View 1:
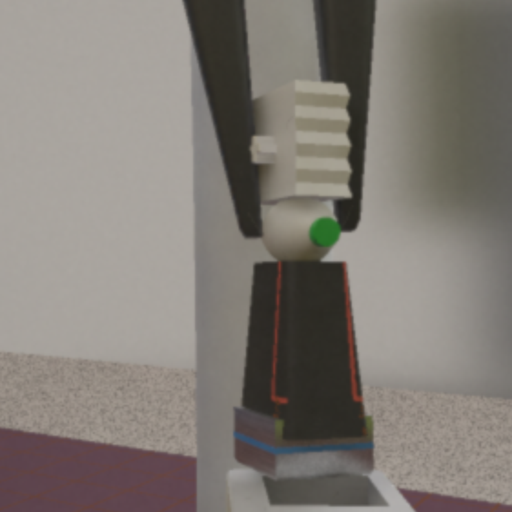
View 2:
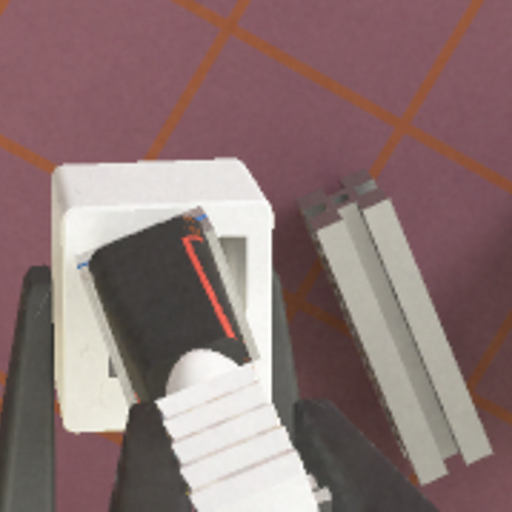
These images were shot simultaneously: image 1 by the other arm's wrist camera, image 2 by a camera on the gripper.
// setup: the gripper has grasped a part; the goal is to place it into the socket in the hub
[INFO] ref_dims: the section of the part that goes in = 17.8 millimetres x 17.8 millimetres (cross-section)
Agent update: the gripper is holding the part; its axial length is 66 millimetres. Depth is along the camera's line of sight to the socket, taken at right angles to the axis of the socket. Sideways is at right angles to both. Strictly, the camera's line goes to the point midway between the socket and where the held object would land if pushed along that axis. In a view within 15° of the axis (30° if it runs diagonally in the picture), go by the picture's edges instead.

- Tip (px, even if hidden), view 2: (159, 290)
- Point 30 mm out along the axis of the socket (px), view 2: (225, 426)
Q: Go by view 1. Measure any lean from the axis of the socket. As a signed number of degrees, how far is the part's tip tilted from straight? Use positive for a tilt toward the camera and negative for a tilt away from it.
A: +2.6°
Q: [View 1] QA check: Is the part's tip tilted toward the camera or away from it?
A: The tip is tilted 2.6° toward the camera.
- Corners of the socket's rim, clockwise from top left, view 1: (261, 475), (368, 476), (390, 506), (270, 505)
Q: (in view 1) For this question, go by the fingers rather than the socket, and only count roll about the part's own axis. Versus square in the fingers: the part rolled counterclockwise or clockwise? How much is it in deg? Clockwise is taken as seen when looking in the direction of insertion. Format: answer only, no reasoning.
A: Counterclockwise, 19.6°
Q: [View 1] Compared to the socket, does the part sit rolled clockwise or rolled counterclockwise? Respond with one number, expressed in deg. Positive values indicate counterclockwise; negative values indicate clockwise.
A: 19.6
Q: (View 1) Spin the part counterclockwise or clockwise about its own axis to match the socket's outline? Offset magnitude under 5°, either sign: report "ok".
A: Clockwise
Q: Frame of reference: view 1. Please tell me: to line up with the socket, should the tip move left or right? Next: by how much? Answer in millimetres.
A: Right, 3.4 mm
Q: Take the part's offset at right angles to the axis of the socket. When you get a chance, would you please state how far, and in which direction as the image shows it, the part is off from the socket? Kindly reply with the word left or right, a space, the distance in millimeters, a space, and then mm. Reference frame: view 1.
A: left 3.4 mm
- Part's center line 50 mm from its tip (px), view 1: (297, 178)
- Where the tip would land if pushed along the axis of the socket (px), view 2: (156, 281)
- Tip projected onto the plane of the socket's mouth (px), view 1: (301, 484)
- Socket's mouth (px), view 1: (322, 490)
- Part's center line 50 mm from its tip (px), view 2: (246, 494)
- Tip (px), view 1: (301, 468)
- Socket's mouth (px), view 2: (177, 306)
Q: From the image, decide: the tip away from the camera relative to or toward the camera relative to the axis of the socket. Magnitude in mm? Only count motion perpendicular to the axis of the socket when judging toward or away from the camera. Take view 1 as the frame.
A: Away, 3.3 mm
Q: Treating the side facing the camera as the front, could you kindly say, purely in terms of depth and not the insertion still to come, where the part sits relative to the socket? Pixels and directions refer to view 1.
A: Behind it
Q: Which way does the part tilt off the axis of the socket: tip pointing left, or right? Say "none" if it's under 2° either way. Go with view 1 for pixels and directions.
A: none
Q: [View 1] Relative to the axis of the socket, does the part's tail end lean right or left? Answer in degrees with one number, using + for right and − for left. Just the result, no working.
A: -0.3
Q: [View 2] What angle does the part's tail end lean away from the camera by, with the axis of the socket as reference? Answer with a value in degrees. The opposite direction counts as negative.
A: -2.4
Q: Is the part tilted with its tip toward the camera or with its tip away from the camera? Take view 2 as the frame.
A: It's tilted 2.4° with its tip away from the camera.
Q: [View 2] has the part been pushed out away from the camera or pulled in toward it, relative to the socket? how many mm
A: pulled in toward the camera, 4.5 mm
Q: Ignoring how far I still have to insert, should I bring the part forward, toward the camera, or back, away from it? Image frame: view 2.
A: I should bring it back.
